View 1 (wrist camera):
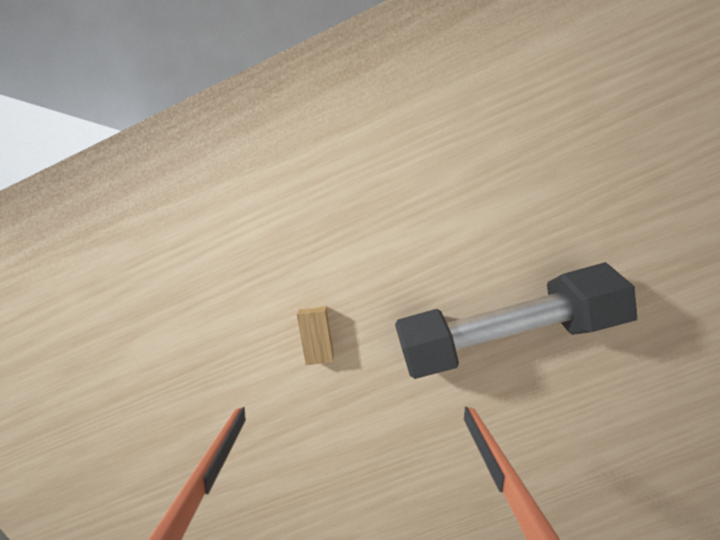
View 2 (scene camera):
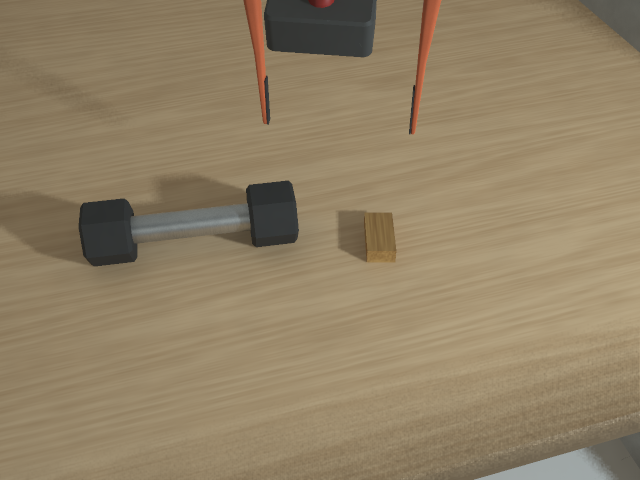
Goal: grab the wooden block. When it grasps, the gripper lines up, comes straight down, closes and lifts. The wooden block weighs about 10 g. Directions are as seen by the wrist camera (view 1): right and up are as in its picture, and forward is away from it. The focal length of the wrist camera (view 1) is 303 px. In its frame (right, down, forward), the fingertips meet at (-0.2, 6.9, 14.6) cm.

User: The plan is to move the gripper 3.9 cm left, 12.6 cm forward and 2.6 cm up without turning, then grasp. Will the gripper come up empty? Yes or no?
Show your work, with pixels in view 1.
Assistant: Open fingertips: (255, 318) and (372, 318)
Their height above the table: 0.6 cm
Way in: clear.
The fingers overlap it by 0.8 cm from their tips.
Width at the pads: 2.5 cm
Once gripped, the pads press on it about 5° from head-on.
Weight: about 10 g
Center of mass: (316, 335), 1.7 cm horizontally from the middle of where it's gripped
The pads can hold that.
Answer: No

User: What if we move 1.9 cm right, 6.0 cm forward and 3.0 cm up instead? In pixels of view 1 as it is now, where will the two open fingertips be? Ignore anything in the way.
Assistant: (307, 327) and (461, 327)

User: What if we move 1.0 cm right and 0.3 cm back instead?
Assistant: (265, 416) and (487, 415)

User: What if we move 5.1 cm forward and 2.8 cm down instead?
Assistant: (275, 419) and (437, 418)

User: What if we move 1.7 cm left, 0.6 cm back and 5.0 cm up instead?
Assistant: (204, 310) and (431, 310)
